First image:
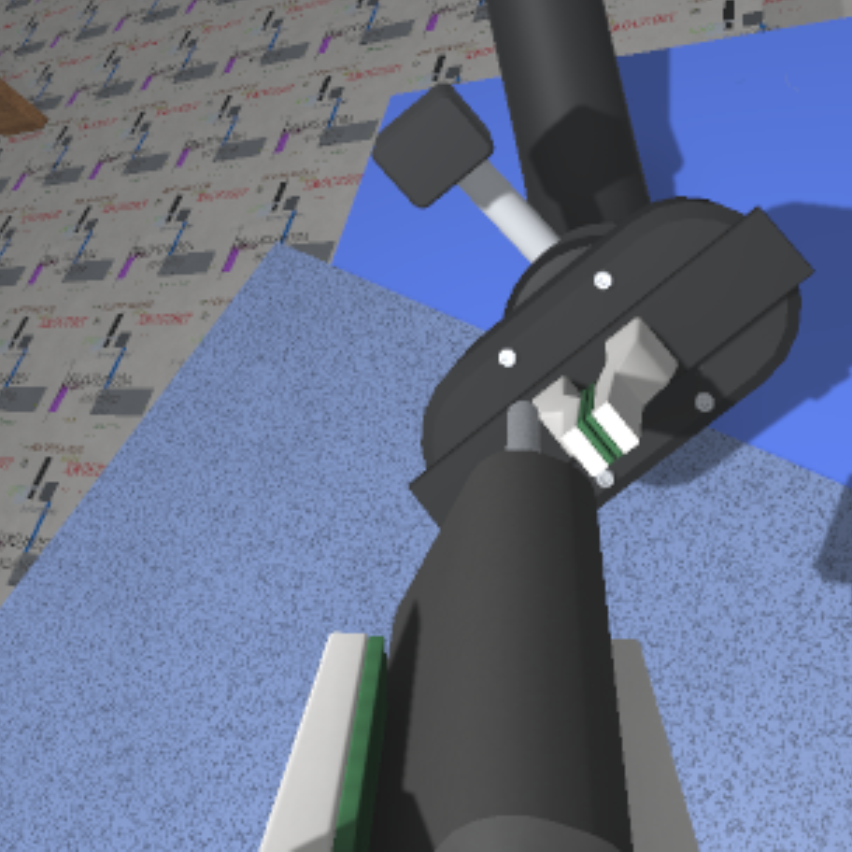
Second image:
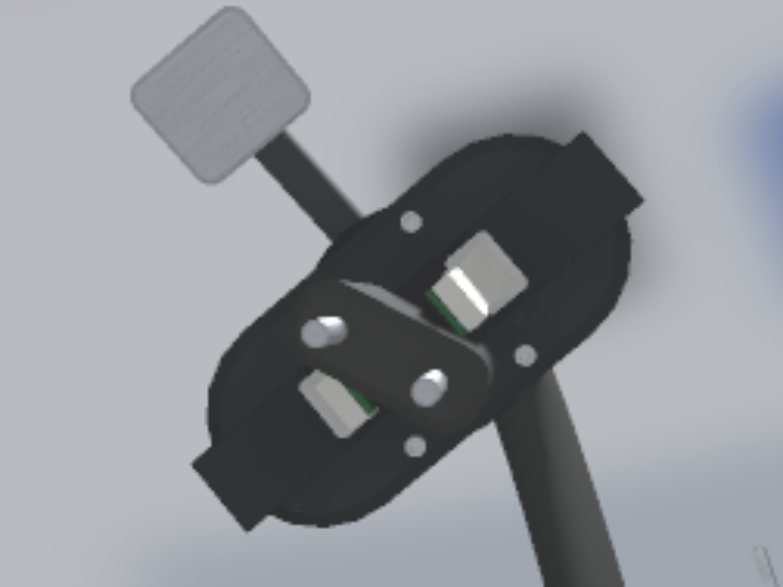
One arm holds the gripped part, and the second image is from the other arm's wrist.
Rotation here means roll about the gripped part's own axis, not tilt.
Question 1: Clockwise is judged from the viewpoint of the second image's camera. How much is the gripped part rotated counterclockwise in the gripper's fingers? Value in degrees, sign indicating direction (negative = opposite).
+23
